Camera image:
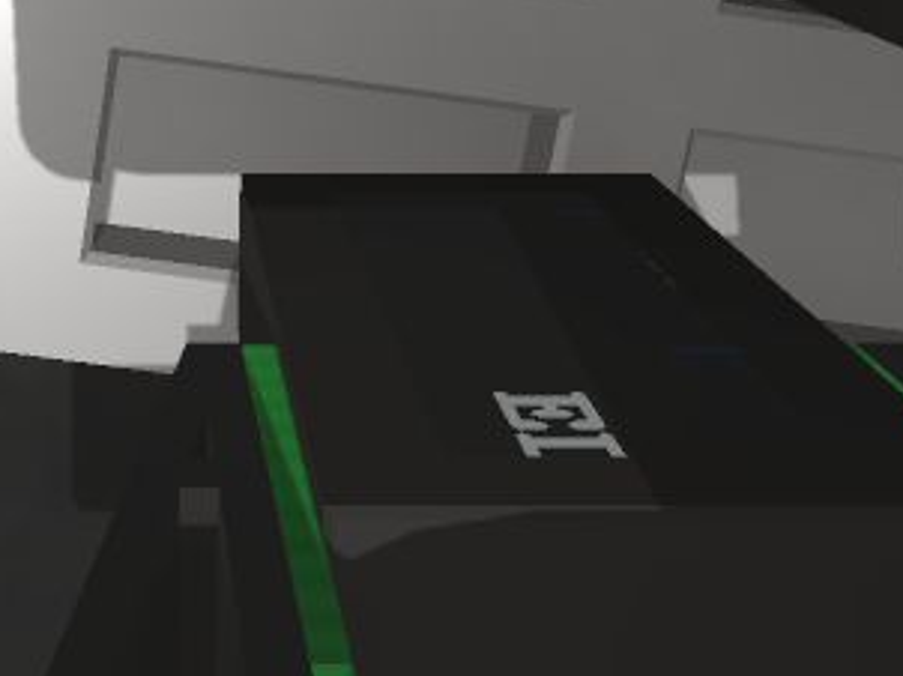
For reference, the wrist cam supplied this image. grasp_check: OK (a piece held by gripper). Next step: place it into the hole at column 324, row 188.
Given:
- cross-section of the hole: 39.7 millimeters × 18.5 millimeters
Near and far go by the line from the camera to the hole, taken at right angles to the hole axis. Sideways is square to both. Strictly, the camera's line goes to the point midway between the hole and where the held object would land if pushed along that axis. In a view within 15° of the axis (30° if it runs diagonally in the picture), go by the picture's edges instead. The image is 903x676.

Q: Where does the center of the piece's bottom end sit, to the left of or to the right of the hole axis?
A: Right
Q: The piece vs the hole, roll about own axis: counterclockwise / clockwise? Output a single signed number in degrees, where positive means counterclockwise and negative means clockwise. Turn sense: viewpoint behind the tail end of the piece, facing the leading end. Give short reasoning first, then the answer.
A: Across its leading end, its midline runs from (244, 250) to (637, 250)
Matched to the hole, that would run from (246, 224) to (634, 276)
So it's rolled about 8° counterclockwise
=> +8
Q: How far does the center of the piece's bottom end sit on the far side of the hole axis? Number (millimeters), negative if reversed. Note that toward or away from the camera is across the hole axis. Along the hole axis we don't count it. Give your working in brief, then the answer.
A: Leading end at (440, 250), hole at (324, 188)
Gap along the axis ≈ 2.4 mm
Pushed straight in, it lands at (434, 239)
Its miss has a component of 94.4 px to the far side
Scale that way ≈ 10.54 px/mm
Offset = 94.4 / 10.54 = 9.0 mm
=> +9.0
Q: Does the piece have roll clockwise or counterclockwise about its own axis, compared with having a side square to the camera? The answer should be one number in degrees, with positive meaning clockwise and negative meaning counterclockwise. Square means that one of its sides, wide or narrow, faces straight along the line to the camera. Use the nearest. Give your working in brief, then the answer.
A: Across its leading end, its midline runs from (244, 250) to (637, 250)
Square to the camera, that would run from (270, 344) to (616, 153)
So it's rolled about 31° clockwise
=> +31
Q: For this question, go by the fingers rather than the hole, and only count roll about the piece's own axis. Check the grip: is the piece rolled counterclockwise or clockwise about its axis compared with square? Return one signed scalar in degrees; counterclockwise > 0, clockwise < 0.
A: 0
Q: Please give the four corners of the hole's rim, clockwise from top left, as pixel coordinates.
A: (119, 58), (563, 119), (523, 313), (90, 255)
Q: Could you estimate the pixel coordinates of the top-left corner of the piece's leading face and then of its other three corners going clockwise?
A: (245, 177), (643, 177), (632, 322), (242, 322)
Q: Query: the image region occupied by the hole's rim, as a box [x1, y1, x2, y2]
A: [90, 58, 563, 313]
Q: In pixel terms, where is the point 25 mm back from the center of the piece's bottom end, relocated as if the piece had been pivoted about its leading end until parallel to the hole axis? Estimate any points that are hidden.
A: (524, 392)
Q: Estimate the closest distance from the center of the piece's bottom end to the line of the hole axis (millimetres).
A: 11.2 mm
